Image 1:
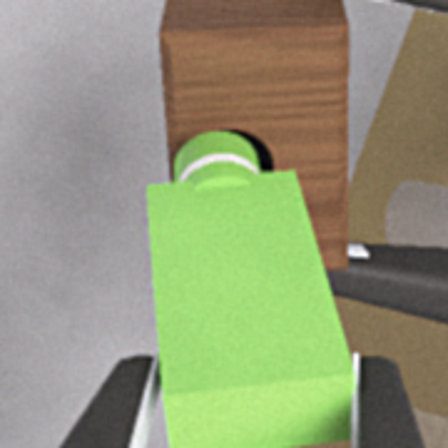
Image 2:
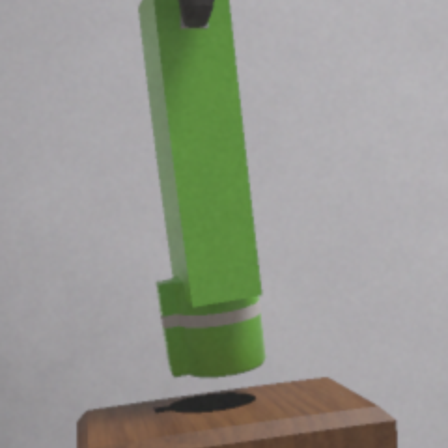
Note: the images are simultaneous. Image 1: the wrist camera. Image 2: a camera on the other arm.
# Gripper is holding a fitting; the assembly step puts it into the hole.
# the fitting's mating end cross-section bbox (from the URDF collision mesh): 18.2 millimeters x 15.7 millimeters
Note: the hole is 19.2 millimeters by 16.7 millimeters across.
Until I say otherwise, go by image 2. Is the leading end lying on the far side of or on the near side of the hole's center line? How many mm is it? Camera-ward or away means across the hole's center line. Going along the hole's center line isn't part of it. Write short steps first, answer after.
Image 2: leading end at (225, 365), hole at (211, 402)
Image 1: leading end at (215, 166), hole at (231, 168)
Let g be the gap along the axis, d the offset away from image 2's camera, and s the offset to the right in image 2
s ≈ 3.1 mm
In image 2 it looks 6.7 mm out along the axis: 0.98 g + 0.21 d = 6.7
In image 1 it looks -2.9 mm across the axis (right is positive): -1.0 d + 0.08 s = -2.9
Solving: g = 6.2 mm, d = 3.1 mm
=> 3.1 mm to the far side

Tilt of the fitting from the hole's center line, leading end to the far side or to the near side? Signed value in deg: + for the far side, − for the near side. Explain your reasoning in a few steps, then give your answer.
If it were straight, the fitting would be seen about 80° from end-on
It's seen about 74° from end-on
Its back end leans 80 - 74 = 6° to the near side, so its leading end points to the far side
=> +6

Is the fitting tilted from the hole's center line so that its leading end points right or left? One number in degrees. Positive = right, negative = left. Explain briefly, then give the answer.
Leading end at (225, 365)
50 mm back along its center line: (191, 99)
If it were straight, that would be at (201, 101)
The difference has a component of 10.4 px left
At about 5.63 px/mm, that's 10.4 / 5.63 = 1.8 mm
Its back end leans asin(1.8 / 50) = 2° that way, so its leading end points right
=> +2

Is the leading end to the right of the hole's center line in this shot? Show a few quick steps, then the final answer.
Leading end at (225, 365), hole at (211, 402)
Gap along the axis ≈ 6.1 mm
Pushed straight in, it lands at (228, 397)
Its miss has a component of 16.7 px right
Scale that way ≈ 5.31 px/mm
Offset = 16.7 / 5.31 = 3.1 mm
=> yes
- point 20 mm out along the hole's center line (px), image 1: (230, 218)
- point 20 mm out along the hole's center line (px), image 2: (201, 295)
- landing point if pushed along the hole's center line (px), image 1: (216, 152)

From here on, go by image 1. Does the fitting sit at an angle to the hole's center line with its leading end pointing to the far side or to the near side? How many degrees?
3° to the near side

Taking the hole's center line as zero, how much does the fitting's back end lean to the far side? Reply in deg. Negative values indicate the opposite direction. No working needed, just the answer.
+3
